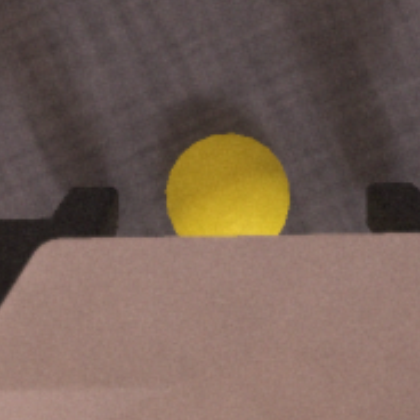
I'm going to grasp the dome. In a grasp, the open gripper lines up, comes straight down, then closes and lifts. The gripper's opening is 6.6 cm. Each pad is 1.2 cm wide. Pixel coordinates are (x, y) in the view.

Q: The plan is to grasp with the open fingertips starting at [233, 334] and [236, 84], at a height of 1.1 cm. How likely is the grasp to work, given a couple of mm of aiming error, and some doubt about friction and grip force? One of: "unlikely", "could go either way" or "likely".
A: unlikely
